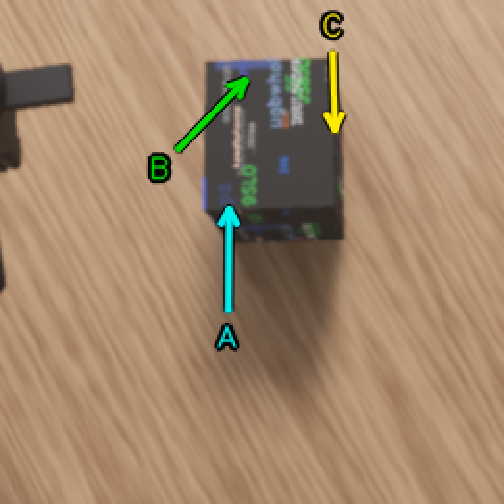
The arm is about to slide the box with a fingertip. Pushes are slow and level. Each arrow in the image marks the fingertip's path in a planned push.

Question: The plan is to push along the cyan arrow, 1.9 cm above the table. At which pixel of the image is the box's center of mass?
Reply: (278, 154)

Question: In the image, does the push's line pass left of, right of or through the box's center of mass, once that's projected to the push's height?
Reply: Left of it

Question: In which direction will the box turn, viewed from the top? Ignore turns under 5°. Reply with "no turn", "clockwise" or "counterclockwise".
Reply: clockwise
